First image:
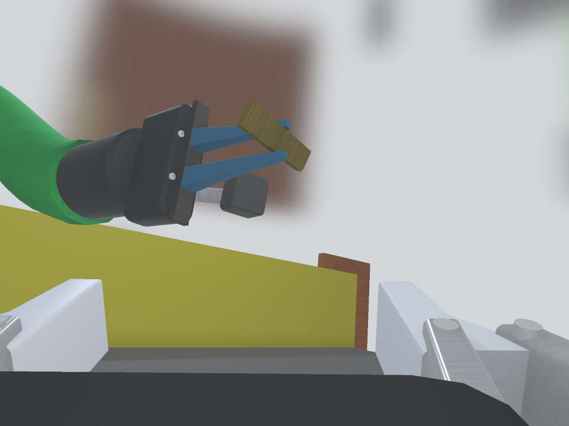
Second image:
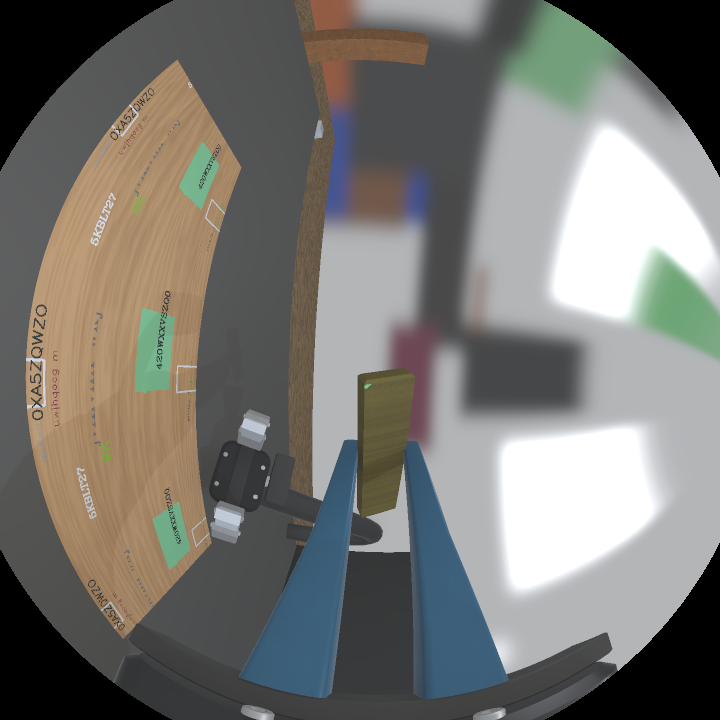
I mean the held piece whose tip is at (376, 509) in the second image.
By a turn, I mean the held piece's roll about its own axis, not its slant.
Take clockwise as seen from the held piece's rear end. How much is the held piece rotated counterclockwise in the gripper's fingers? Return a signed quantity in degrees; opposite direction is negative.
+22
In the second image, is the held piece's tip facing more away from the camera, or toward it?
away
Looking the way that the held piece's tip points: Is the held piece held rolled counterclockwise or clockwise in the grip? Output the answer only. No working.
counterclockwise
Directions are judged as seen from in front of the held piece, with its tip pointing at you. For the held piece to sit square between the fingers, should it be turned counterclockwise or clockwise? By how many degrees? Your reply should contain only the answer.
counterclockwise, 22°
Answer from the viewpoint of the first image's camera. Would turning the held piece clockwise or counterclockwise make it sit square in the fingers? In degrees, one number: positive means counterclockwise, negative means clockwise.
+22
